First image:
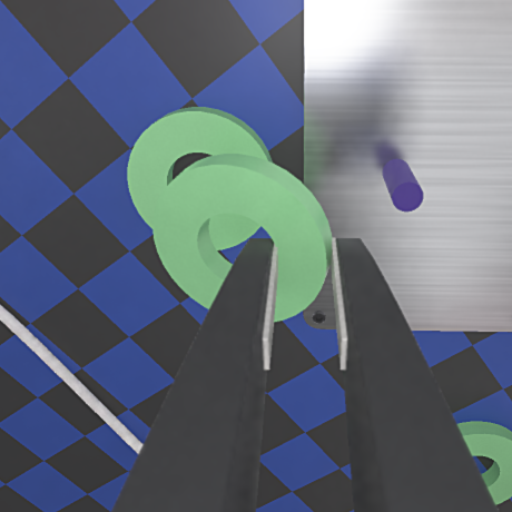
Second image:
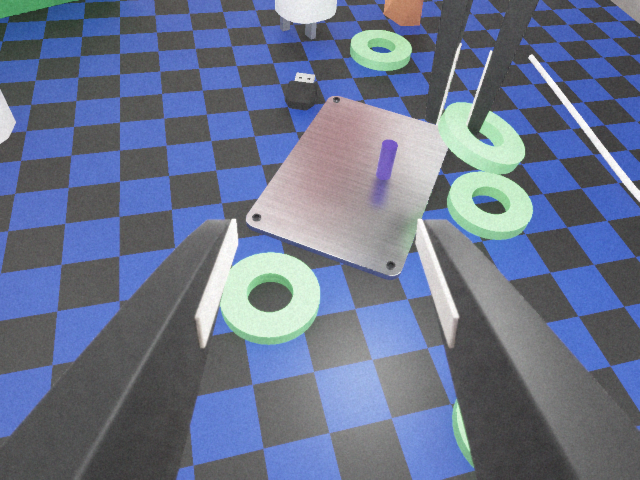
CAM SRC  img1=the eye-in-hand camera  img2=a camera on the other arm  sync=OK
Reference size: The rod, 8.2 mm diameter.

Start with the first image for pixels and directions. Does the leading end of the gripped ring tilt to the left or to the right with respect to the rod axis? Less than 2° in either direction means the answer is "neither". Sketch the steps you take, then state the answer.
Leading end at [246, 236]
10 mm back along its center line: [231, 258]
If it were straight, that would be at [241, 255]
The difference has a component of 11.0 px to the left
At about 4.36 px/mm, that's 11.0 / 4.36 = 2.5 mm
Its back end leans asin(2.5 / 10) = 14° that way, so its leading end points to the right
Answer: Right
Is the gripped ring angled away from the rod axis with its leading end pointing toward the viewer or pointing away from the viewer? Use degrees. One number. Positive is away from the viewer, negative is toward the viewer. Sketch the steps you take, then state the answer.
Leading end at [246, 236]
10 mm back along its center line: [231, 258]
If it were straight, that would be at [241, 255]
The difference has a component of 3.4 px away from the viewer
At about 3.96 px/mm, that's 3.4 / 3.96 = 0.9 mm
Its back end leans asin(0.9 / 10) = 5° that way, so its leading end points toward the viewer
Answer: -5
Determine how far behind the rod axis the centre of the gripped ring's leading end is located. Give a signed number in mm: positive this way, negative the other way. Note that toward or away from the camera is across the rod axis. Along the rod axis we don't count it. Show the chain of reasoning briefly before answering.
The first image: leading end at [246, 236], rod at [407, 197]
The second image: leading end at [477, 142], rod at [389, 144]
Let g be the gap along the axis, d the offset away from the first image's camera, and s the offset to the right in the first image
s ≈ -40.9 mm
In the first image it looks -8.0 mm out along the axis: 0.38 g + 0.85 d + 0.36 s = -8.0
In the second image it looks 9.2 mm out along the axis: 0.78 g + 0.63 d + 0.04 s = 9.2
Solving: g = 11.7 mm, d = 2.7 mm
Answer: 2.7
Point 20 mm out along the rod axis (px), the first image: [422, 228]
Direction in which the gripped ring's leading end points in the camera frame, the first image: [0.26, -0.53, 0.81]
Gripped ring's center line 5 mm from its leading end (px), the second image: [483, 134]
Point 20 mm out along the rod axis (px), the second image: [397, 112]
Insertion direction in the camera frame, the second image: [-0.07, 0.64, 0.77]
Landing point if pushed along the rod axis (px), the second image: [470, 161]
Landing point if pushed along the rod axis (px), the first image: [252, 217]
